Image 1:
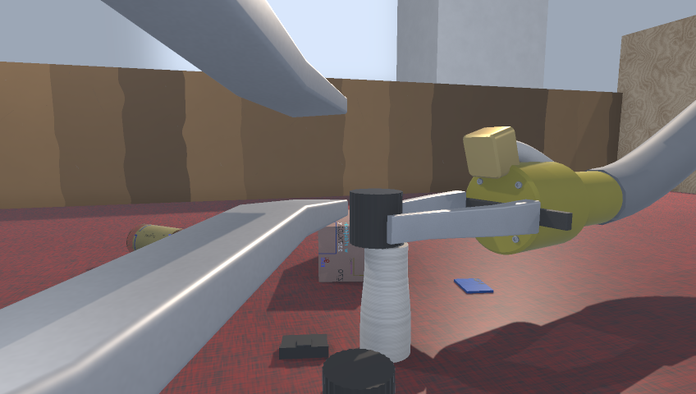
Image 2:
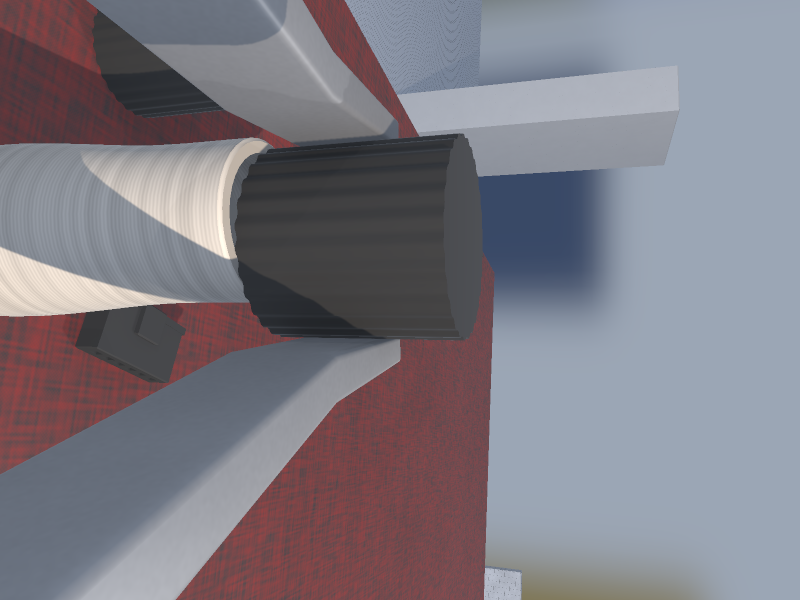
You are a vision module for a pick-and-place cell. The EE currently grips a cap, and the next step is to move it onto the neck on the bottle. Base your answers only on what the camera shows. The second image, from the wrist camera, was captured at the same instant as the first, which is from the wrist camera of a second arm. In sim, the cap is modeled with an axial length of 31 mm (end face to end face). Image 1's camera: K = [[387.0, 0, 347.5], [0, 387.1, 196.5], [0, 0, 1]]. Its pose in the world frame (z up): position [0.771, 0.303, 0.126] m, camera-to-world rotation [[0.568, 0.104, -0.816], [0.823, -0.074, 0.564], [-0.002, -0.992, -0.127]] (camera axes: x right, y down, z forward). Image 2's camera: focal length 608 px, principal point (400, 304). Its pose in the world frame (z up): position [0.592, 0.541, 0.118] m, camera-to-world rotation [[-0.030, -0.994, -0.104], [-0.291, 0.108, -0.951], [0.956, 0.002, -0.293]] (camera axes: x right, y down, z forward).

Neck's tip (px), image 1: (386, 243)
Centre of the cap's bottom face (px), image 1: (375, 242)
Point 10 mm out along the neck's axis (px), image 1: (386, 226)
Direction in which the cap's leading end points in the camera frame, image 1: [0.00, 0.99, 0.13]
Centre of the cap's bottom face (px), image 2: (285, 244)
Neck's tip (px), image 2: (266, 221)
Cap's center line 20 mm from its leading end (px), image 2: (398, 240)
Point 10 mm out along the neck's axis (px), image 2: (323, 218)
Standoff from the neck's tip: 0 mm
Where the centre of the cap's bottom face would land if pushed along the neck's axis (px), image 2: (283, 244)
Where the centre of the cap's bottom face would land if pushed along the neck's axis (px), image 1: (375, 243)
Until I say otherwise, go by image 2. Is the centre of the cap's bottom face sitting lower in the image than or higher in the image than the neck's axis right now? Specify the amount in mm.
4 mm lower
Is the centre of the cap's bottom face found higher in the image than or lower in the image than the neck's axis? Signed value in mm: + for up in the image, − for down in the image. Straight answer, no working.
-4
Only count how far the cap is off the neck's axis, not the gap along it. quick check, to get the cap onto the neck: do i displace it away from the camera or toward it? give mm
toward the camera, 5 mm
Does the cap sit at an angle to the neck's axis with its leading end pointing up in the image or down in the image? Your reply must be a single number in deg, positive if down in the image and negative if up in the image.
0
